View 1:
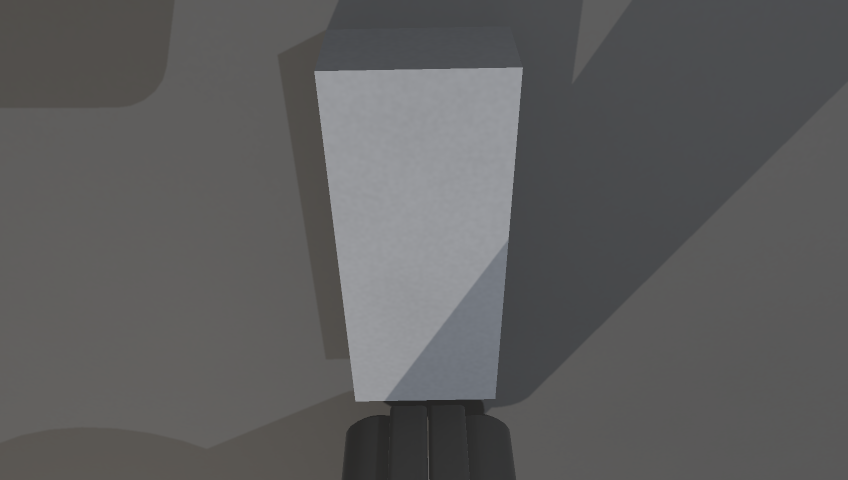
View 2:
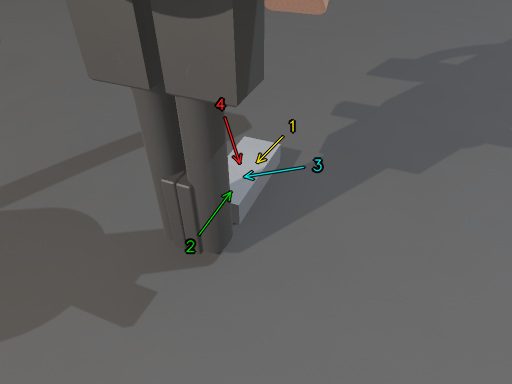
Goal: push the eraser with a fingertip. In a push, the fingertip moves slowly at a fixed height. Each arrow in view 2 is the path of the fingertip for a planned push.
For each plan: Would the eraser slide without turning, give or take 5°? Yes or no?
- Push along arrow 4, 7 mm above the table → No
